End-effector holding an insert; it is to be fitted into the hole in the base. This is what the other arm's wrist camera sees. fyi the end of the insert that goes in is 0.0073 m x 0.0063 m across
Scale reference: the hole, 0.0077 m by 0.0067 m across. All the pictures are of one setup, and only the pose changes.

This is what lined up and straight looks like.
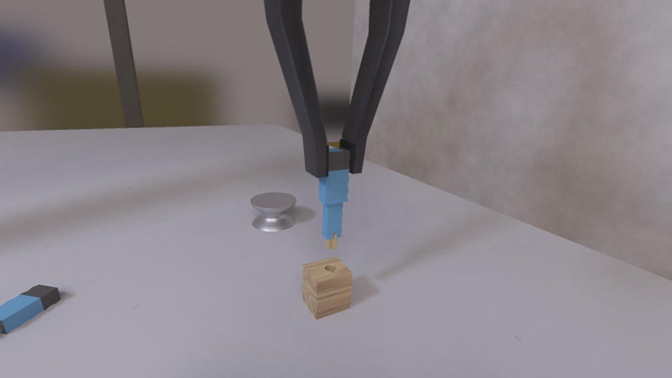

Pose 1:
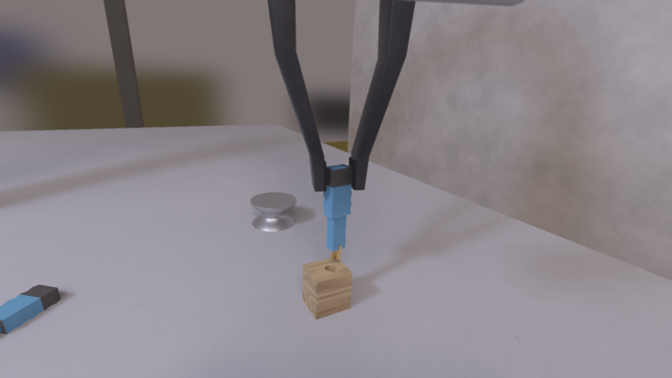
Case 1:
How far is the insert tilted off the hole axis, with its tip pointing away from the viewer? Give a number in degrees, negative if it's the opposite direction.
-1
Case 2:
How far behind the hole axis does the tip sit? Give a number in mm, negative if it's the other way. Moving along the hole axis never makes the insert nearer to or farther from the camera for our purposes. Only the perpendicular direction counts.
6.9
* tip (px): [335, 257]
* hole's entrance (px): [330, 267]
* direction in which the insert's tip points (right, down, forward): [-0.03, 0.95, 0.30]

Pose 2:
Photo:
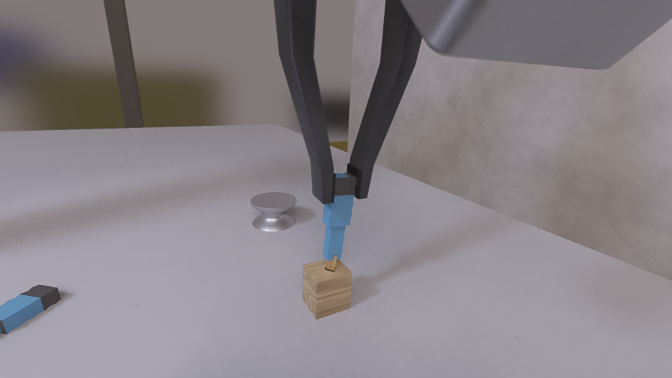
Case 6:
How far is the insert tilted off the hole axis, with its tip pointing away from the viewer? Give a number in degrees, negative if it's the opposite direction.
-1
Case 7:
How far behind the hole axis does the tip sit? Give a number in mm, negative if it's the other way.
0.1
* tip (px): [330, 267]
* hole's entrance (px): [330, 267]
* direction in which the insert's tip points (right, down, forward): [-0.12, 0.95, 0.30]

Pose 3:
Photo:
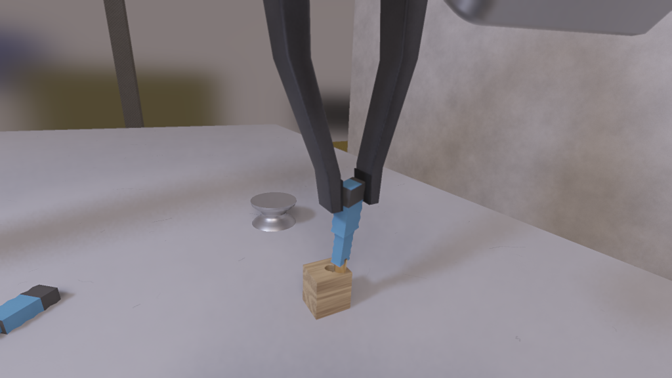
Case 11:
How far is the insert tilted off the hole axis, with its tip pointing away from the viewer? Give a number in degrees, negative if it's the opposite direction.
9
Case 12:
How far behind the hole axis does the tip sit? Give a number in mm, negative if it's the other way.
-2.6
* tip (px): [338, 269]
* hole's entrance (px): [330, 267]
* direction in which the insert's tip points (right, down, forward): [-0.11, 0.88, 0.46]

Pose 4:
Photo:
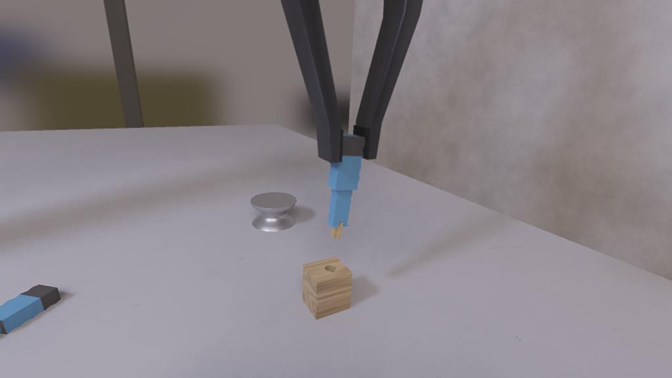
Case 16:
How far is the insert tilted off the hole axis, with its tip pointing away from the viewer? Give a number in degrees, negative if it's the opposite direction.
-3
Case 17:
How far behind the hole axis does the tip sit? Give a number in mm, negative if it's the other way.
-2.2
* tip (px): [335, 235]
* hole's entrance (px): [330, 267]
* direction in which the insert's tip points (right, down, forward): [-0.13, 0.95, 0.28]

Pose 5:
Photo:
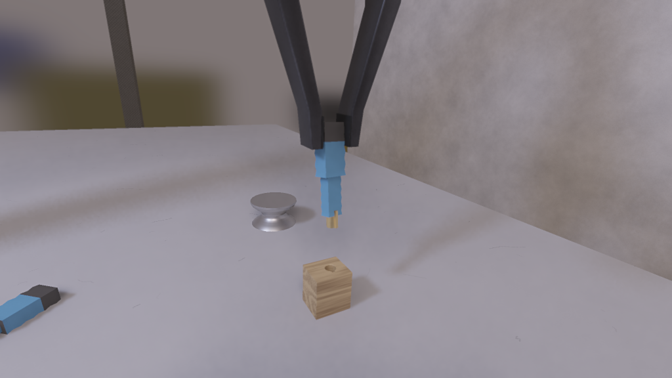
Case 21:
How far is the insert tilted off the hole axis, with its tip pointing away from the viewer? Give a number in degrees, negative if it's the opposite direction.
-8
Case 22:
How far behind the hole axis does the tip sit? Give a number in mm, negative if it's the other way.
-2.9
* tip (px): [332, 226]
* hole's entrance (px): [330, 267]
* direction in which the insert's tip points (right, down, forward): [0.02, 0.98, 0.18]

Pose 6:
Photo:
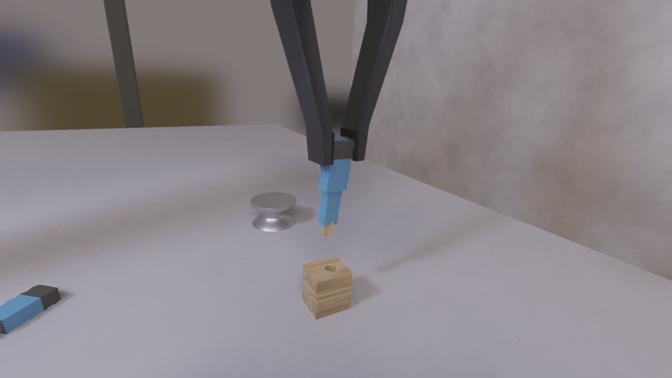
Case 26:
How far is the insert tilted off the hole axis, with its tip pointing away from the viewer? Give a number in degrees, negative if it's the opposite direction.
3
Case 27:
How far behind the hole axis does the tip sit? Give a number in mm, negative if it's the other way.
5.0
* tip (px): [325, 232]
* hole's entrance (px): [330, 267]
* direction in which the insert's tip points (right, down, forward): [-0.14, 0.92, 0.38]

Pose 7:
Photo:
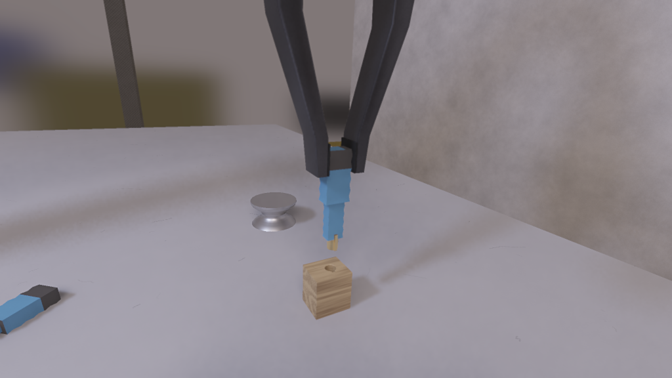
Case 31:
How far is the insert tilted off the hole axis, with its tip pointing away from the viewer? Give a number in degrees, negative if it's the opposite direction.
1
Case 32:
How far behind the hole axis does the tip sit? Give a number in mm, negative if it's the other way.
-4.4
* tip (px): [332, 247]
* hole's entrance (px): [330, 267]
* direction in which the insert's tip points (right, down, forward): [-0.04, 0.94, 0.34]
